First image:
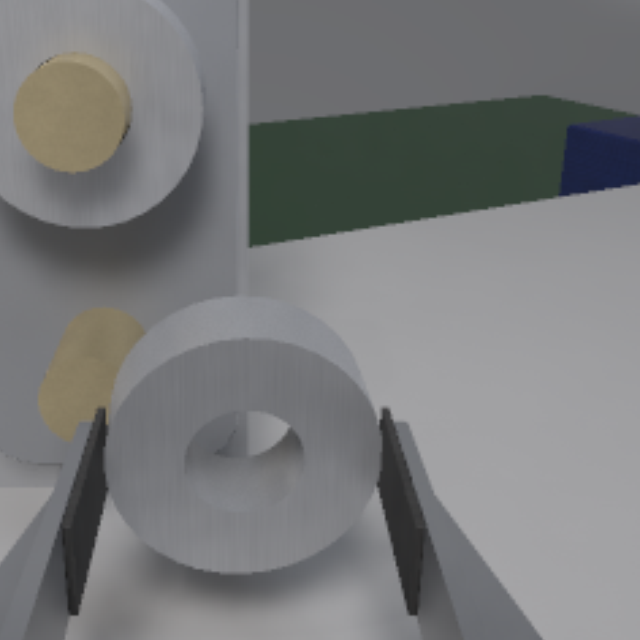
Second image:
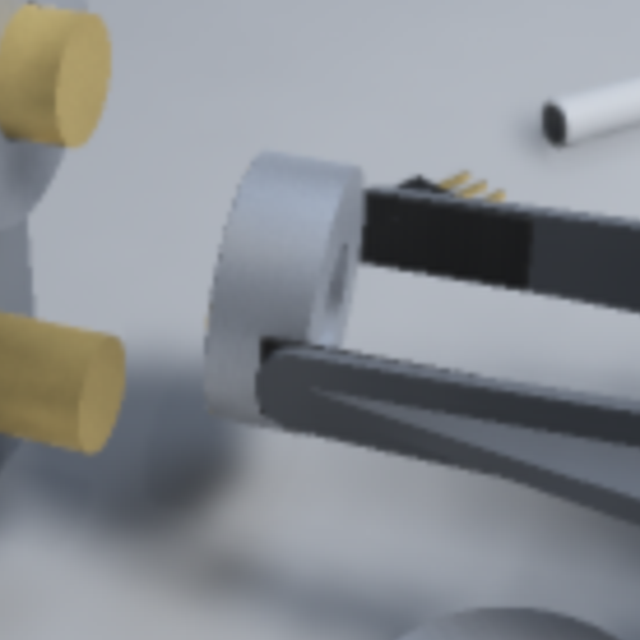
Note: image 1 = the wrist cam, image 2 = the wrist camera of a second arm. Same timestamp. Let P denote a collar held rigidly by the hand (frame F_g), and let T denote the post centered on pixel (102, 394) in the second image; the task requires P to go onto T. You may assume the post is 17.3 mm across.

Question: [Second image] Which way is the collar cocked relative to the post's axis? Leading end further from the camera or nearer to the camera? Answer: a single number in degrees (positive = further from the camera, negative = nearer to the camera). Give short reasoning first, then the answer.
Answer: If it were straight, the collar would be seen about 74° from end-on
It's seen about 79° from end-on
Its tail end leans 79 - 74 = 5° further from the camera, so its leading end points nearer to the camera
=> -5
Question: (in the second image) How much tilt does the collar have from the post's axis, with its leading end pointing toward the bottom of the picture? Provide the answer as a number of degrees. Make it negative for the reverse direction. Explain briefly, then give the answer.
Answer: Leading end at (240, 283)
10 mm back along its center line: (305, 296)
If it were straight, that would be at (304, 295)
The difference has a component of 0.2 px toward the bottom of the picture
At about 6.7 px/mm, that's 0.2 / 6.7 = 0.0 mm
Its tail end leans asin(0.0 / 10) = 0° that way
=> 0
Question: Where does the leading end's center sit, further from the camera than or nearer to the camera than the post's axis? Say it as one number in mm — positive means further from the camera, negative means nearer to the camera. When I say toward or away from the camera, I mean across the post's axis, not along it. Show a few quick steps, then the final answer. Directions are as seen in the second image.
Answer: The second image: leading end at (240, 283), post at (102, 394)
The first image: leading end at (238, 411), post at (87, 403)
Let g be the gap along the axis, d the offset away from the second image's camera, and s the offset downward in the second image
s ≈ -19.8 mm
In the second image it looks 16.6 mm out along the axis: 0.94 g + 0.33 d + 0.01 s = 16.6
In the first image it looks 23.4 mm across the axis (right is positive): 0.95 d - 0.31 s = 23.4
Solving: g = 11.5 mm, d = 18.2 mm
=> 18.2
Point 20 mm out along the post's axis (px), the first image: (67, 464)
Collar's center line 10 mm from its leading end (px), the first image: (242, 446)
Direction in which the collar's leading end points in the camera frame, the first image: [-0.06, -0.40, 0.91]
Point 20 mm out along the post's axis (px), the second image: (237, 423)
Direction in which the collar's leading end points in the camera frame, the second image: [-0.96, -0.17, 0.20]
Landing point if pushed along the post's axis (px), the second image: (168, 270)
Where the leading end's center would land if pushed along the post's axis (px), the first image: (239, 378)
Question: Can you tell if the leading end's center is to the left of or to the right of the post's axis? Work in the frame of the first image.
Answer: Right
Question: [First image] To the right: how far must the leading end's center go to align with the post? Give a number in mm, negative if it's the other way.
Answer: -25.2
